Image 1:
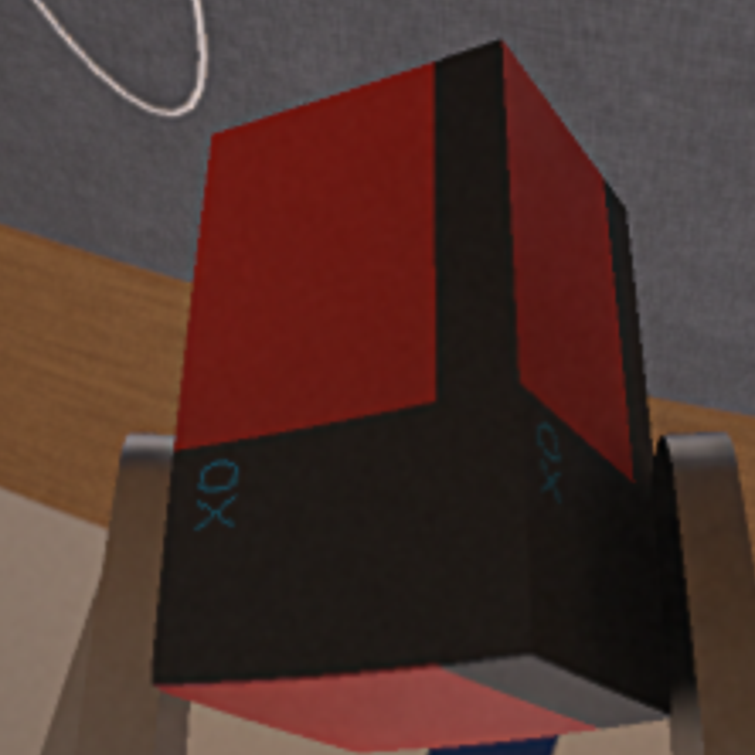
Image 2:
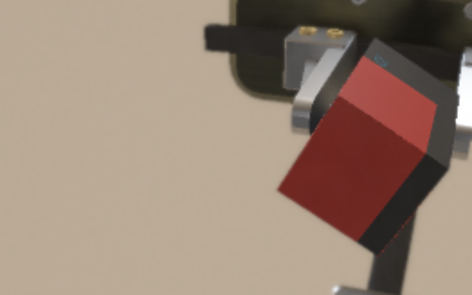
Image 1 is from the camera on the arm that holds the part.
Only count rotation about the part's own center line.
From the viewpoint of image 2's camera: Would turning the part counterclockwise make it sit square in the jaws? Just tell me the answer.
Yes
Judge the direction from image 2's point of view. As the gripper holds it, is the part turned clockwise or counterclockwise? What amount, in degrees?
Clockwise, 27.4°
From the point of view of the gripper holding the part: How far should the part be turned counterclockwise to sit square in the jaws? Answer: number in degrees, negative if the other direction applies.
-27.4
